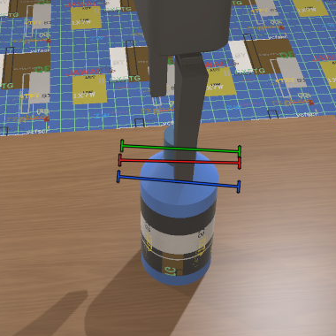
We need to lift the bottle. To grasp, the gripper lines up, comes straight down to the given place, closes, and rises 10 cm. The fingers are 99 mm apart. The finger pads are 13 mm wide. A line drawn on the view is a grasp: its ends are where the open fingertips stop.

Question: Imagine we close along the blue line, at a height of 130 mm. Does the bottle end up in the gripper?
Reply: No.
